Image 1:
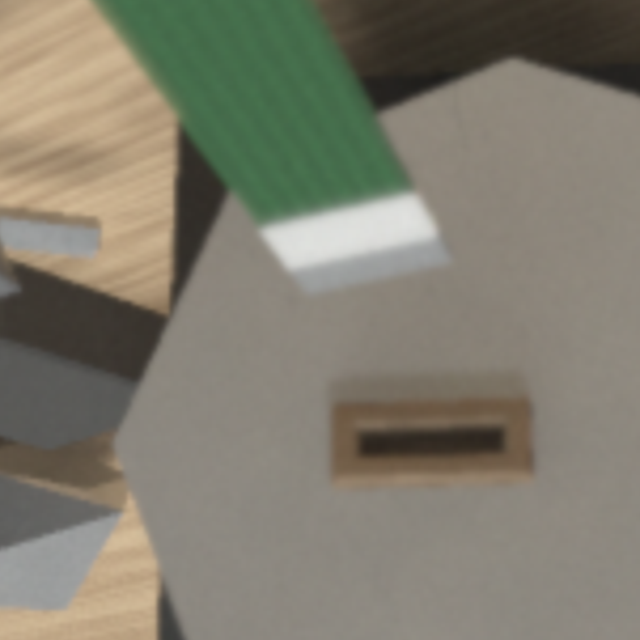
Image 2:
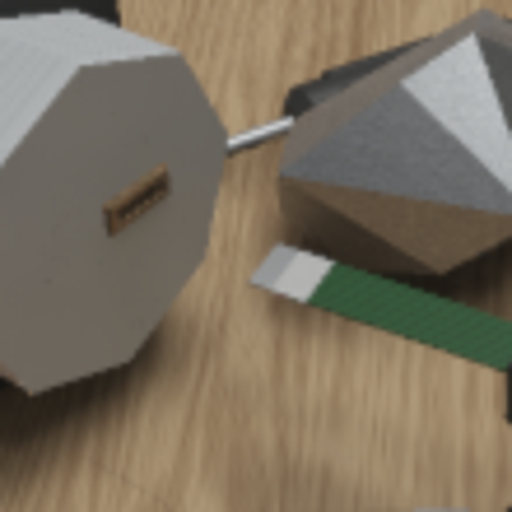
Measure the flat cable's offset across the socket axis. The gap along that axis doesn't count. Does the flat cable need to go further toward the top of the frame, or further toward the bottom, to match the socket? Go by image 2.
Further toward the top
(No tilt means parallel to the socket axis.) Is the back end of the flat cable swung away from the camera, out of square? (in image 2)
Yes
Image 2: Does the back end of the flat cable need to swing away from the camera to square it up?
No
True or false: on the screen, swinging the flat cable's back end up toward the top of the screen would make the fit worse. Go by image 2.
True
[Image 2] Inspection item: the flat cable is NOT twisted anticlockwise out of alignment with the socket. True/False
False
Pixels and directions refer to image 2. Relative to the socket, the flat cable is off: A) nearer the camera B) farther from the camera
B
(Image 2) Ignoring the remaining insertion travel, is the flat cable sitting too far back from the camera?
Yes.
